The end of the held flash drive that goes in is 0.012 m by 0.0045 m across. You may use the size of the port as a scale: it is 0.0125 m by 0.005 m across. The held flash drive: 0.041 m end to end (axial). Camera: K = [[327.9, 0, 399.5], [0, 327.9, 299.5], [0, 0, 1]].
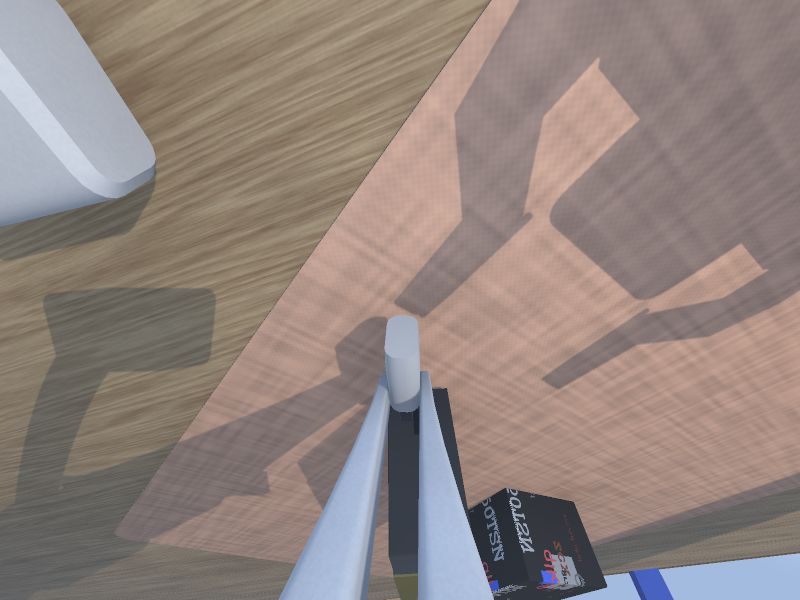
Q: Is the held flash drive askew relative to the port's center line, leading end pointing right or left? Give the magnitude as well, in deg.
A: Left, 1 deg
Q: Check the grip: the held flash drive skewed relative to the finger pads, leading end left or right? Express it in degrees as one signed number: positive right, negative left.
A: -1
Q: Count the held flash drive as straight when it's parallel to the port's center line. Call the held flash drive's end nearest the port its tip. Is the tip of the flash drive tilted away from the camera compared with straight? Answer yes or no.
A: yes
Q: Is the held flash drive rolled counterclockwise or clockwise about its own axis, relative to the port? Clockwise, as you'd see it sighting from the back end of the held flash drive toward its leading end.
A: Clockwise
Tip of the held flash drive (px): (406, 407)
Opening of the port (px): (419, 419)
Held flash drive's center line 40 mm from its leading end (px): (401, 336)
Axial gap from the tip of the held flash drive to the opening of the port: 9.5 mm
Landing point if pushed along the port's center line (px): (408, 420)
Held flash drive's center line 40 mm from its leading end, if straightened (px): (400, 333)
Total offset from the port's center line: 4.4 mm
